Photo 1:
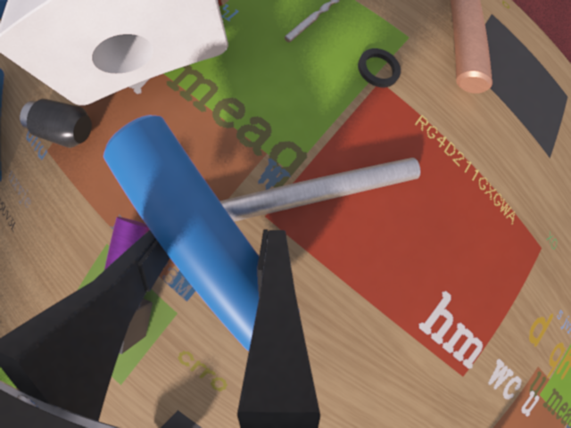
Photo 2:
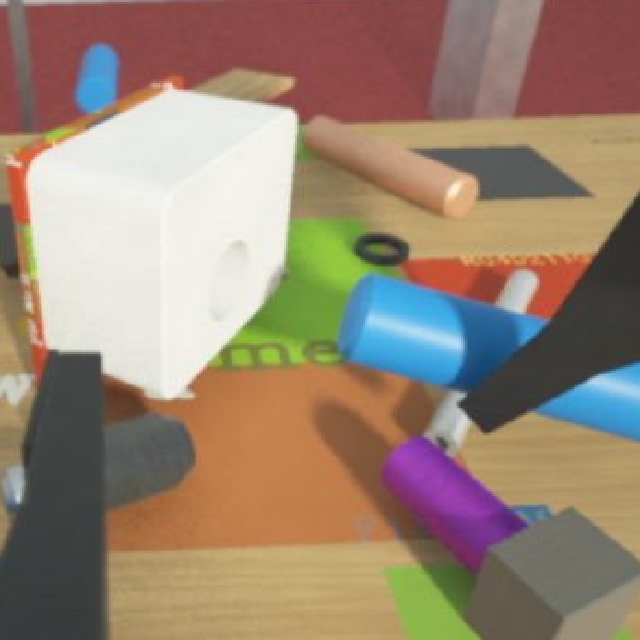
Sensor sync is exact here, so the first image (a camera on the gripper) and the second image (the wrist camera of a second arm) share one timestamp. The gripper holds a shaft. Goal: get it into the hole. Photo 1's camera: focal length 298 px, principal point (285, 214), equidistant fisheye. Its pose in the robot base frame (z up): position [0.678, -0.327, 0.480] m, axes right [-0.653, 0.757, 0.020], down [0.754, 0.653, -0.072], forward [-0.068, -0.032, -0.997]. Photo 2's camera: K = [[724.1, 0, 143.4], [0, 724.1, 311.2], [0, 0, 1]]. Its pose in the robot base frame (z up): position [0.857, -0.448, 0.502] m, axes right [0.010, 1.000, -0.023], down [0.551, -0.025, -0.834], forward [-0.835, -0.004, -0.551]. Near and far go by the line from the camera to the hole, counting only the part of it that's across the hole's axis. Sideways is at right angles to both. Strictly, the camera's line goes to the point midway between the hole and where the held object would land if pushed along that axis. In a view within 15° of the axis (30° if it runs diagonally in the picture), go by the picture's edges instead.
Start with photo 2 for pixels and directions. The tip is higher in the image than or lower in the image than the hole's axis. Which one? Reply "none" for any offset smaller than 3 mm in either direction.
none
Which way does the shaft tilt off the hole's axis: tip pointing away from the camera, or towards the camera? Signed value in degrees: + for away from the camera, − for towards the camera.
-23
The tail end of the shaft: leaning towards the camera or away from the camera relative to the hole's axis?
Away
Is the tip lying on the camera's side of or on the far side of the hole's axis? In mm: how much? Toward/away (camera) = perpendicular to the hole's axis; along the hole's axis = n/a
Far side, 1 mm
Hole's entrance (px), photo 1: (122, 55)
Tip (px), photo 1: (131, 134)
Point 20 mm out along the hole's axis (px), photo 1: (124, 94)
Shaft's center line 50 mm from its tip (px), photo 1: (208, 248)
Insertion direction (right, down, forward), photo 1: [-0.26, -0.96, 0.06]
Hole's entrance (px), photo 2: (229, 280)
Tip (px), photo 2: (350, 315)
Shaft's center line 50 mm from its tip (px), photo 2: (527, 363)
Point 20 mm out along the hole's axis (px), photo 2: (290, 298)
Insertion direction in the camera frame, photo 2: [-0.83, -0.29, 0.47]
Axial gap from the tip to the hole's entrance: 38 mm
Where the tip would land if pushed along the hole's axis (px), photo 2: (231, 279)
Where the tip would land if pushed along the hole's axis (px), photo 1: (125, 54)
